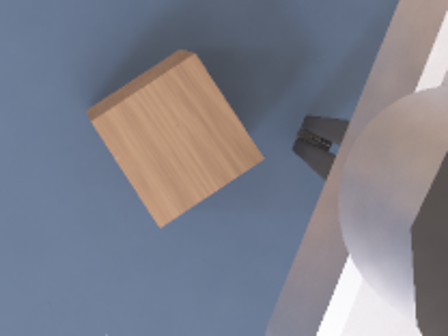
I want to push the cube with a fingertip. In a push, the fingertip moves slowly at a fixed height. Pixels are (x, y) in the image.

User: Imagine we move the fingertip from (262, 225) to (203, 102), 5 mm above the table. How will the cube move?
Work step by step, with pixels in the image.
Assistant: In the image, it goes mostly up.
The center of mass is at (170, 133). Projected to the push's height, it's at (165, 129).
The push's line passes right of the center of mass.
Pushing up, right of the center of mass, turns it counterclockwise.
Answer: It slides, and turns counterclockwise by about 45° (seen from above).
